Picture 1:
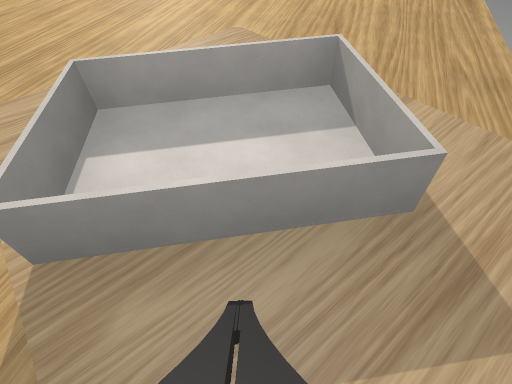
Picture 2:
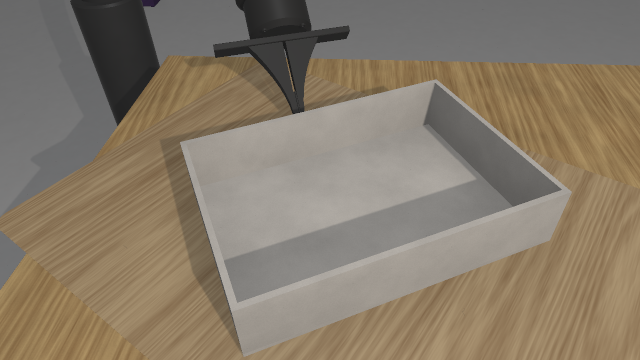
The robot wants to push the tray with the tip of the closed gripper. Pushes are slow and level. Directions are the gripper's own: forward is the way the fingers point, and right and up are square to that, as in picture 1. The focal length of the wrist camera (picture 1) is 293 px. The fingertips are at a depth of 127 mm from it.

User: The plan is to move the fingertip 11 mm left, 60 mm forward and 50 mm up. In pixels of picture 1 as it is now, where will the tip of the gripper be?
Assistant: [224, 179]

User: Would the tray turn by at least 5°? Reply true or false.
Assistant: false

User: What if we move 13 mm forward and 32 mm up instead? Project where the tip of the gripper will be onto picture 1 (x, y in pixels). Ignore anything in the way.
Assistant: [238, 226]

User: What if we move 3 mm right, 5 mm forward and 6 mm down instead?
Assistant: [249, 312]
